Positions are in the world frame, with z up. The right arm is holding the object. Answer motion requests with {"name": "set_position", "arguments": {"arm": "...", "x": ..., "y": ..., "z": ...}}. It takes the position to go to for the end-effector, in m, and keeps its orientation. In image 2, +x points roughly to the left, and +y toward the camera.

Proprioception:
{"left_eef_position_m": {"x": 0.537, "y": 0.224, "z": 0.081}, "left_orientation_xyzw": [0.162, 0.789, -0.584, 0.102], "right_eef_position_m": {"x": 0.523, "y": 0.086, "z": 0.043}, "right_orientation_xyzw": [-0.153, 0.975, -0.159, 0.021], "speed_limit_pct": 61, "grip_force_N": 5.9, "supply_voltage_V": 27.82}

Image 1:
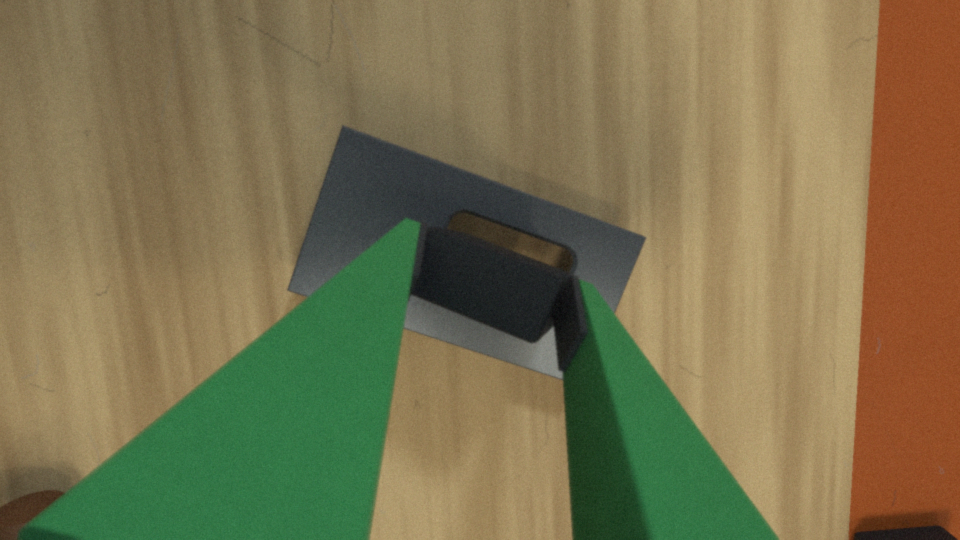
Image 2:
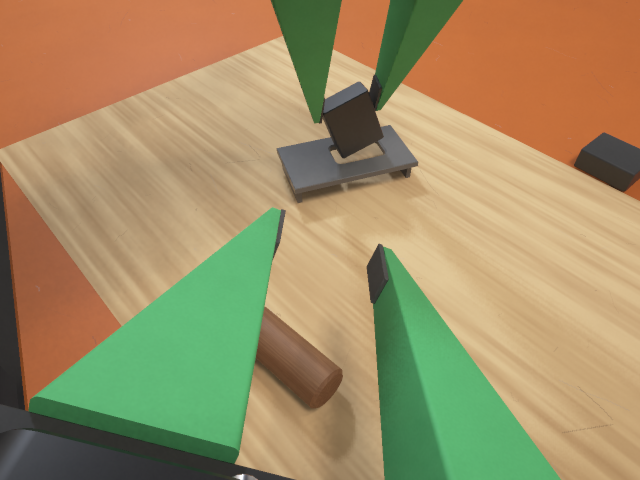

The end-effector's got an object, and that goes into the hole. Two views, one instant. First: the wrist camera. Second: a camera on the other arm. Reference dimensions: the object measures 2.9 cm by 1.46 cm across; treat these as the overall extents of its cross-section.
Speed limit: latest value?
61%
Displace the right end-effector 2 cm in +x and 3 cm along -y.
{"name": "set_position", "arguments": {"arm": "right", "x": 0.543, "y": 0.056, "z": 0.043}}
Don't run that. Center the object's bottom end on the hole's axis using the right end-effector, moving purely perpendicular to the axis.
{"name": "set_position", "arguments": {"arm": "right", "x": 0.524, "y": 0.084, "z": 0.043}}
